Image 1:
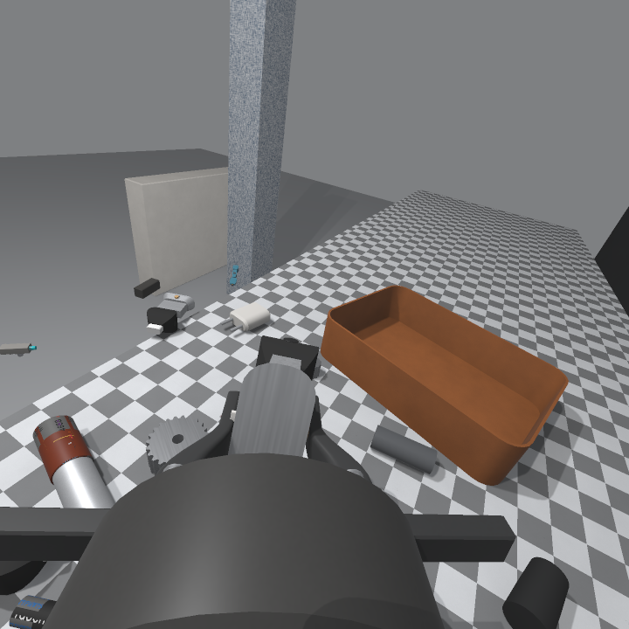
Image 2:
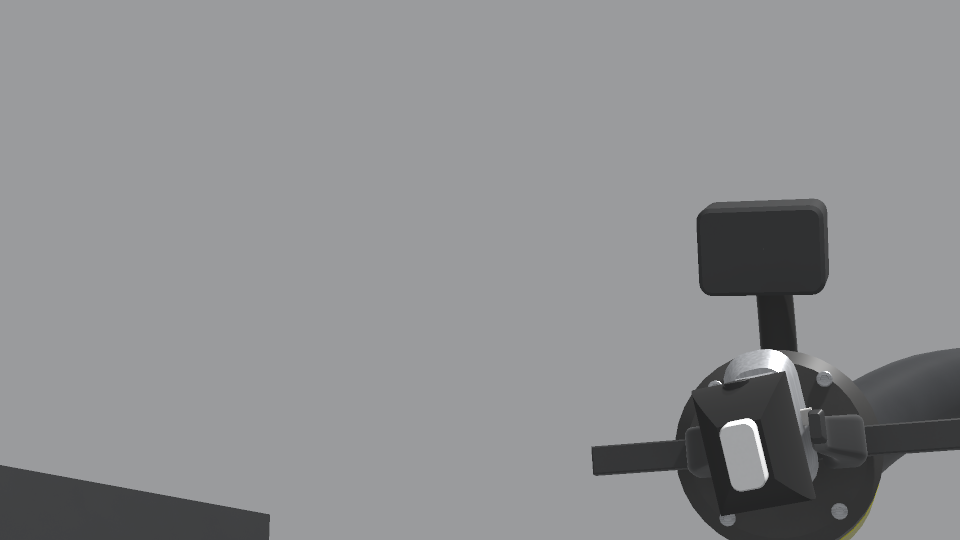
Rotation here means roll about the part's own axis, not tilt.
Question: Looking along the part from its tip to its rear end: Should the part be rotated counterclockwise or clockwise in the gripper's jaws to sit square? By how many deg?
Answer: 7° clockwise
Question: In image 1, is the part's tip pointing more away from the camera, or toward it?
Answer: Away
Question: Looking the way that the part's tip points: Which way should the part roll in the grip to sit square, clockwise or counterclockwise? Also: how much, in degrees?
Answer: 7° counterclockwise
